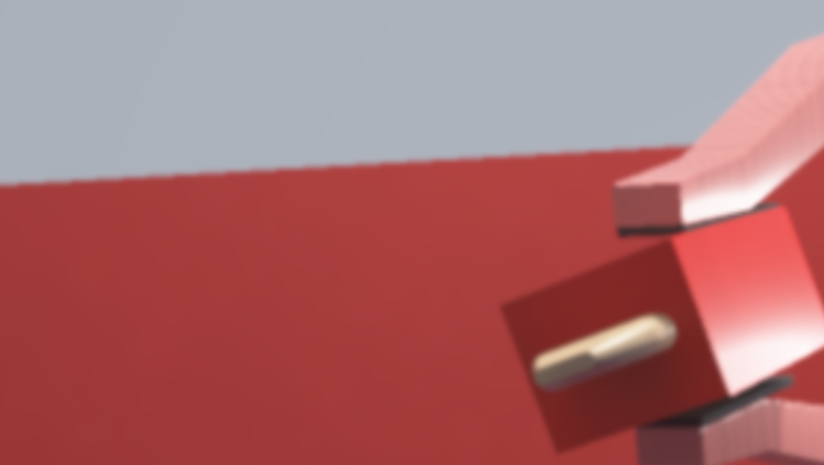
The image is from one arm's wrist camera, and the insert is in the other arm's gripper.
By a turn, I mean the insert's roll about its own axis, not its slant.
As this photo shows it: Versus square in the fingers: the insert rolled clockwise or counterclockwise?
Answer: Counterclockwise
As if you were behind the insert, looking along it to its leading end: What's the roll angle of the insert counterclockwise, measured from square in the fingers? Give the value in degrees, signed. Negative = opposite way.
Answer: -17
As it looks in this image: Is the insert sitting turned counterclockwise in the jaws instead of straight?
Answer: Yes
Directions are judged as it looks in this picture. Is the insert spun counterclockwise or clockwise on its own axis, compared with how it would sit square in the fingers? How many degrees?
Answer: Counterclockwise, 17°
